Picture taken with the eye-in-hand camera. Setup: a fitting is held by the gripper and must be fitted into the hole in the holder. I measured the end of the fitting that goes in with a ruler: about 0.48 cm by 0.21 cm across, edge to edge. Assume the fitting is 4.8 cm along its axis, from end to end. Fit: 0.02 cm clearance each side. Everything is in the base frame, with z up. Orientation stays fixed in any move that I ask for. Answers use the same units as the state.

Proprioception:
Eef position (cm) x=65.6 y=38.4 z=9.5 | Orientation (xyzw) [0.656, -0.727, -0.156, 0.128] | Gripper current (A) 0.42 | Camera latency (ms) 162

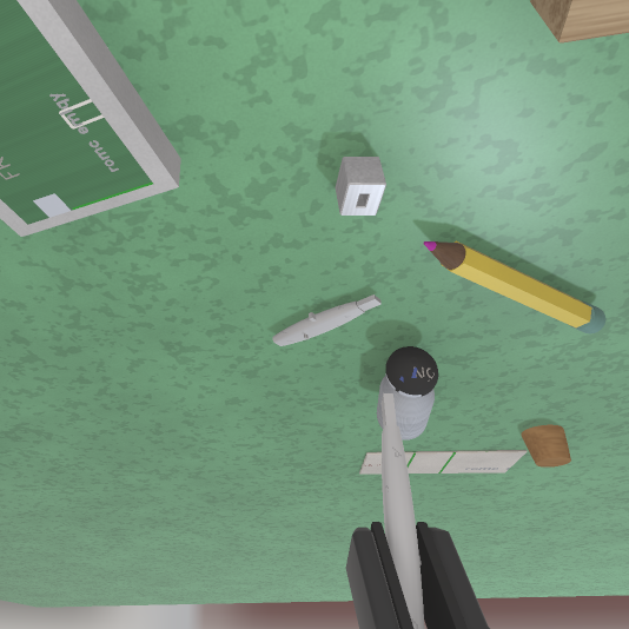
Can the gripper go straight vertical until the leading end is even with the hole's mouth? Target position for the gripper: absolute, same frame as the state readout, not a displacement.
x=65.6 y=38.4 z=3.9
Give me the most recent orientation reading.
[0.656, -0.727, -0.156, 0.128]
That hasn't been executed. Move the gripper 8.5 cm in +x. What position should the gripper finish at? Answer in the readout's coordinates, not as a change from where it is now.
x=74.1 y=38.4 z=9.5
